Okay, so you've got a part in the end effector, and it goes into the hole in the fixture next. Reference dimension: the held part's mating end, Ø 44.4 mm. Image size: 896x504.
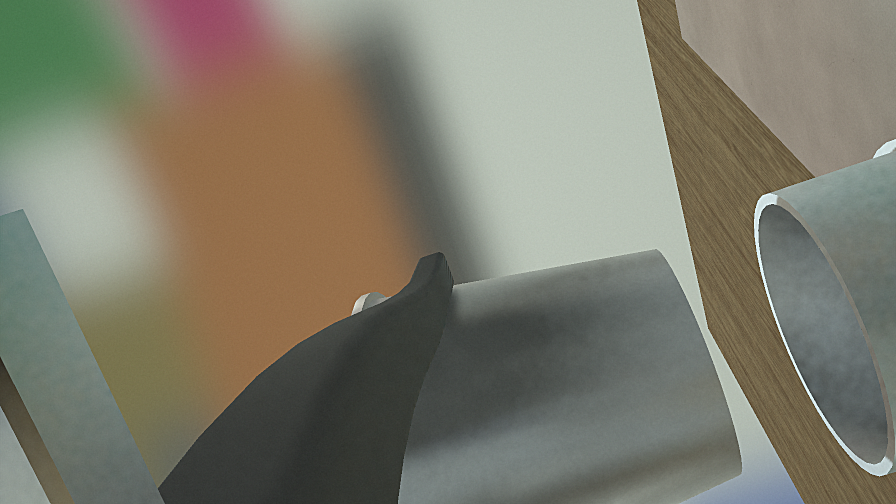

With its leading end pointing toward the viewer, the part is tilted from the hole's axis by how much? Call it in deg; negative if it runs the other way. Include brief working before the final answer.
Leading end at (694, 358)
50 mm back along its center line: (447, 435)
If it were straight, that would be at (447, 435)
The difference has a component of 0.2 px toward the viewer
At about 0.99 px/mm, that's 0.2 / 0.99 = 0.2 mm
Its tail end leans asin(0.2 / 50) = 0° that way
Answer: 0
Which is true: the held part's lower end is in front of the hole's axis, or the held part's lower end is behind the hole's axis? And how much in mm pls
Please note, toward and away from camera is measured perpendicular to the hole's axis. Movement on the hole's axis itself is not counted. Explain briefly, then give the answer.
Leading end at (694, 358), hole at (815, 330)
Gap along the axis ≈ 22.0 mm
Pushed straight in, it lands at (809, 323)
Its miss has a component of 2.6 px away from the viewer
Scale that way ≈ 1.45 px/mm
Offset = 2.6 / 1.45 = 1.8 mm
Answer: Behind, 1.8 mm
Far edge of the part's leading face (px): (682, 363)
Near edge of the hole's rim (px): (856, 318)
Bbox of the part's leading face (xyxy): [652, 249, 742, 474]
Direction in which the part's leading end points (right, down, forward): [0.94, -0.32, -0.13]
